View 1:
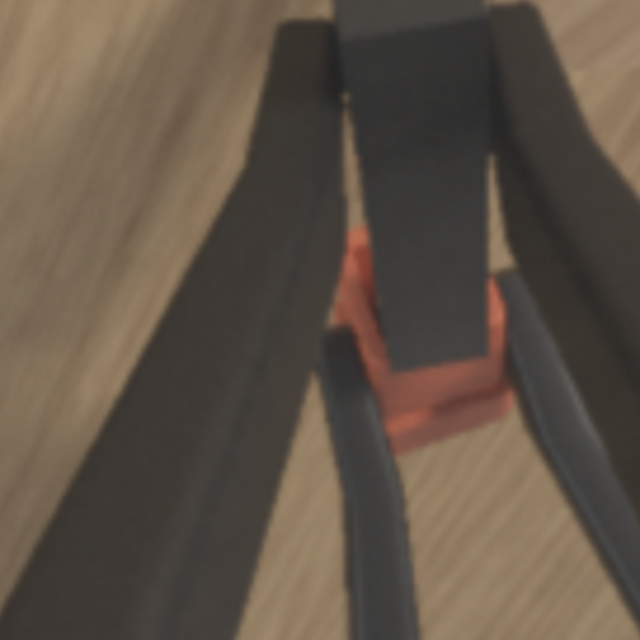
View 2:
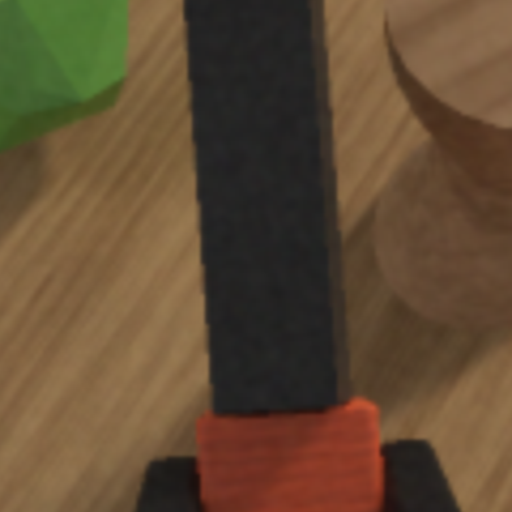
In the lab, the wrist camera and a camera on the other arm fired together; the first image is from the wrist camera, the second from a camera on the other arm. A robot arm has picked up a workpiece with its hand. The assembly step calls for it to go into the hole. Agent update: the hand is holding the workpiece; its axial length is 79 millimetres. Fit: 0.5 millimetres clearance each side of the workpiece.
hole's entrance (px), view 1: [414, 276]
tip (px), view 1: [429, 319]
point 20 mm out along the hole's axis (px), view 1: [408, 209]
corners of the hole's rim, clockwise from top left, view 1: [349, 247], [445, 215], [482, 307], [382, 341]
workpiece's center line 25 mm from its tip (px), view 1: [423, 236]
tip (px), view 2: [285, 408]
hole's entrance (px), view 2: [286, 407]
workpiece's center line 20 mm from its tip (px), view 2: [271, 212]
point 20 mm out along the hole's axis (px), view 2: [272, 220]
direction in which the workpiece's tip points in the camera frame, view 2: [0.07, 1.00, -0.01]
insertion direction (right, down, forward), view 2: [0.07, 1.00, -0.01]
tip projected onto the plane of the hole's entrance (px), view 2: [285, 410]
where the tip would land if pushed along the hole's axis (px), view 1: [429, 319]

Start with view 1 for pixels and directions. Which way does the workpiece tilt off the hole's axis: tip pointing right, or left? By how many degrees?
0 deg

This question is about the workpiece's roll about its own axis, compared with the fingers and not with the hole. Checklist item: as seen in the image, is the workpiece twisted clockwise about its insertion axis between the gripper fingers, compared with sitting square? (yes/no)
No

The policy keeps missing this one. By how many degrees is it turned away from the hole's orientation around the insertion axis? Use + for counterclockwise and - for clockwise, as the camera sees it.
-9°

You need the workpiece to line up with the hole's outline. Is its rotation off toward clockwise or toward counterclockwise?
It's off toward clockwise.

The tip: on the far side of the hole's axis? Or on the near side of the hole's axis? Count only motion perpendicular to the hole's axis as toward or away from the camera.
near side

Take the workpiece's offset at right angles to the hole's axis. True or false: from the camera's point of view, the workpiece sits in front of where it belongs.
True
